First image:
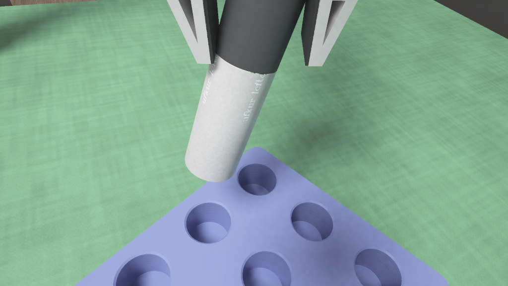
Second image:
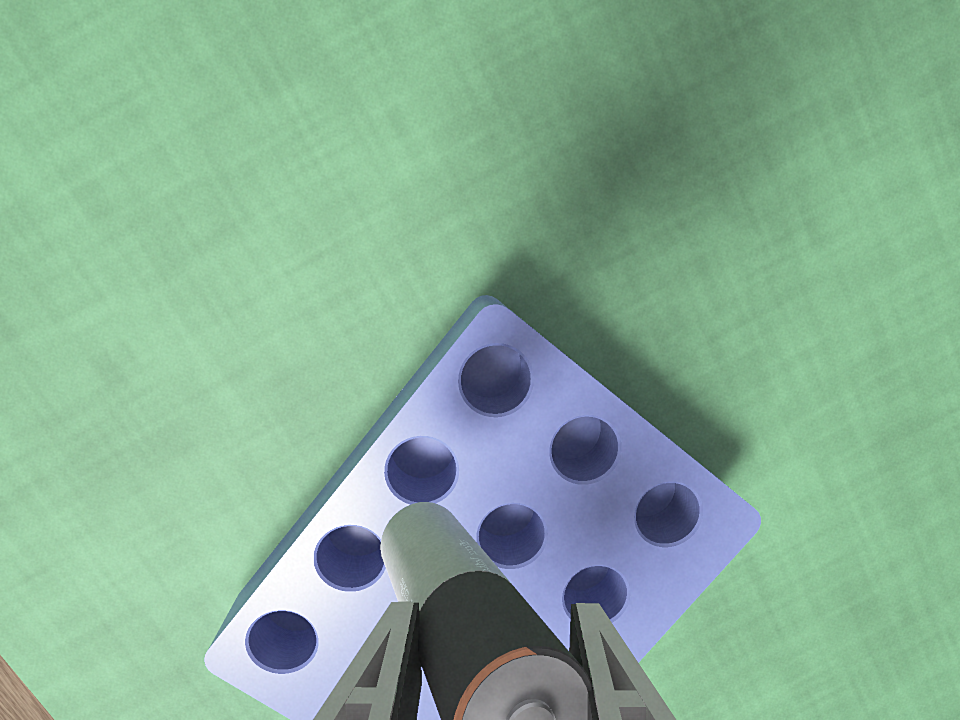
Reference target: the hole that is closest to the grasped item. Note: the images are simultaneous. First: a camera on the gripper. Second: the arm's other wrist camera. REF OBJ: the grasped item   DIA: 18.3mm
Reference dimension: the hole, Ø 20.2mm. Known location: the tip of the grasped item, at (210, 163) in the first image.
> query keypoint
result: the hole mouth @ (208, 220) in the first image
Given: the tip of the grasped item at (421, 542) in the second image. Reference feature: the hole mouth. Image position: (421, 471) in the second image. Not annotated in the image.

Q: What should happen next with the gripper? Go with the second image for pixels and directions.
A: Tilt the grasped item's tail end 12° left and 9° farther from the camera, pivoting on its leading end. Then guide it straight in.
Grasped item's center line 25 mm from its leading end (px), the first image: (230, 104)
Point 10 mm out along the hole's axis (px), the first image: (208, 209)
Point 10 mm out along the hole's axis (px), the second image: (421, 485)
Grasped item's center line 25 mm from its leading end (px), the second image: (448, 587)
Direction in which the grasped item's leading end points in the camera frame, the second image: [-0.29, -0.04, 0.96]
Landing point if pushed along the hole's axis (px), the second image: (423, 471)
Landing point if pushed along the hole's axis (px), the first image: (210, 221)
